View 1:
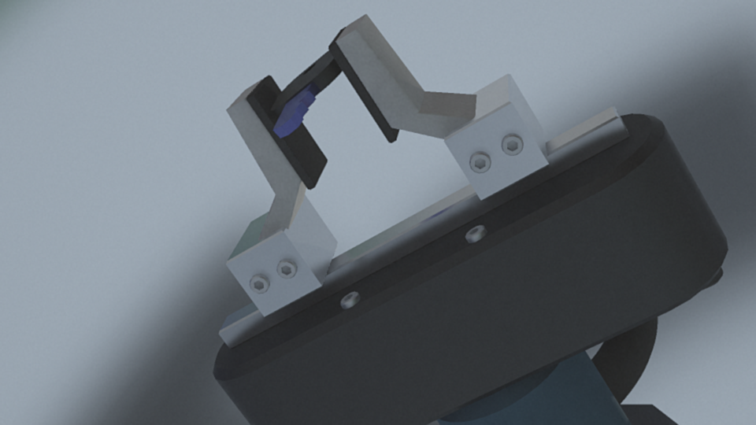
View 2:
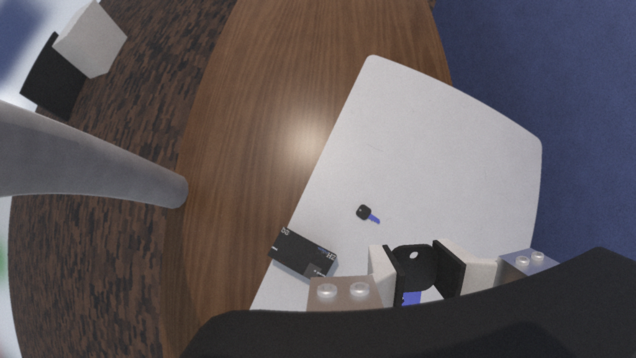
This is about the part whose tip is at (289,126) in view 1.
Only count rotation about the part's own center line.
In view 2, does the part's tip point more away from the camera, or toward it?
Away
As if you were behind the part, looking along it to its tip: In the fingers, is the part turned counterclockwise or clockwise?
Clockwise
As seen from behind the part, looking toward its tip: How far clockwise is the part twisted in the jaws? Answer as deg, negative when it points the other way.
8
